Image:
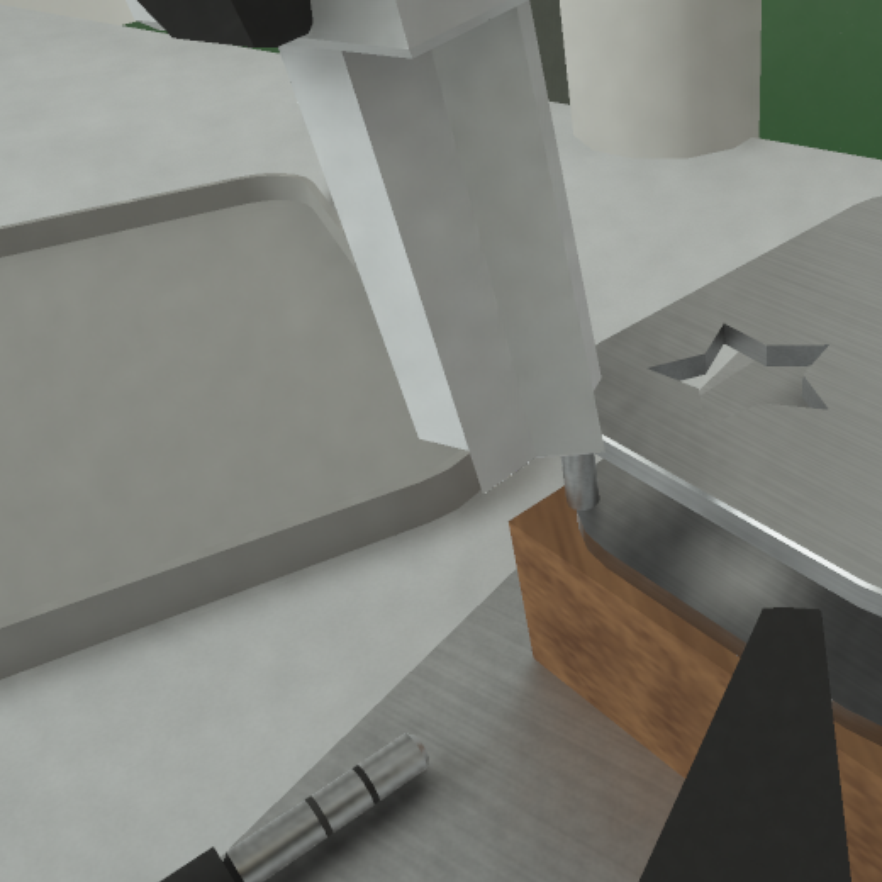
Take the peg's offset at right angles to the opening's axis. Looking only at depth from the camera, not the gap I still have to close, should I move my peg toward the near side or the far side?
Toward the far side.
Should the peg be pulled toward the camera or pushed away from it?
pushed
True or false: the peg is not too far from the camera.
True
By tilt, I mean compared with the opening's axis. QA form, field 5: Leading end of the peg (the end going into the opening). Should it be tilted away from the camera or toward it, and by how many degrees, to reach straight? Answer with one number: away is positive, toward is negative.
-3°
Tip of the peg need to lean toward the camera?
Yes
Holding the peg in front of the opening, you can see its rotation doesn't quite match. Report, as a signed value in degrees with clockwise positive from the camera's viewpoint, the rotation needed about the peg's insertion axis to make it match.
+12 degrees
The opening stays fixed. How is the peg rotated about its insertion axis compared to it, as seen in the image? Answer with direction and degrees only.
counterclockwise 12 degrees
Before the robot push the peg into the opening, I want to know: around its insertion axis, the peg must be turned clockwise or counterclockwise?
Clockwise
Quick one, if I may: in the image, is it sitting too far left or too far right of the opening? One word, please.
left
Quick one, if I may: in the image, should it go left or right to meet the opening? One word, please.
right
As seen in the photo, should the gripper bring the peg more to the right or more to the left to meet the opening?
It should bring it more to the right.
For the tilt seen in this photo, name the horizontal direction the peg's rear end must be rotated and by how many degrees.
Right, 4°
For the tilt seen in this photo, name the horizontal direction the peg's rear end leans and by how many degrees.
Left, 4°
